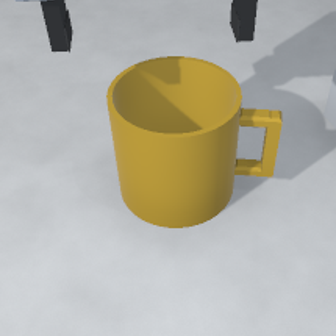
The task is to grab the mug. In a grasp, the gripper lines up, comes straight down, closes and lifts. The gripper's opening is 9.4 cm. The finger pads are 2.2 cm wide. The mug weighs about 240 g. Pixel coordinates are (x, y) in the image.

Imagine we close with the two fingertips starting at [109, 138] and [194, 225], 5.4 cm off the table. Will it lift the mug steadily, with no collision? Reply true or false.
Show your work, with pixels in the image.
Way in: a finger hits the mug at [113, 96].
Answer: false
